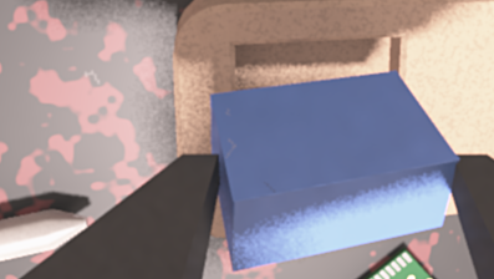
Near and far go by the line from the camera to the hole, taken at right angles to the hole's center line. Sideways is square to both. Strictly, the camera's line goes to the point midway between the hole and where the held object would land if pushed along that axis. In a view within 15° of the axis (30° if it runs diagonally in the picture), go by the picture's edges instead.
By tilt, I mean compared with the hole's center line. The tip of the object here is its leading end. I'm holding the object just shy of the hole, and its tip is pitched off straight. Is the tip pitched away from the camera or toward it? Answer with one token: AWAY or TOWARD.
TOWARD

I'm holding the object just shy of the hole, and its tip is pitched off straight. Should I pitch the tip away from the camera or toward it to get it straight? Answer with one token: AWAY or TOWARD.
AWAY

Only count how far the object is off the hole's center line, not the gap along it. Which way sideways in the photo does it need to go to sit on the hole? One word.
right

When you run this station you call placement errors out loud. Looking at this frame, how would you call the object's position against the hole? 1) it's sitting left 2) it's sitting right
1
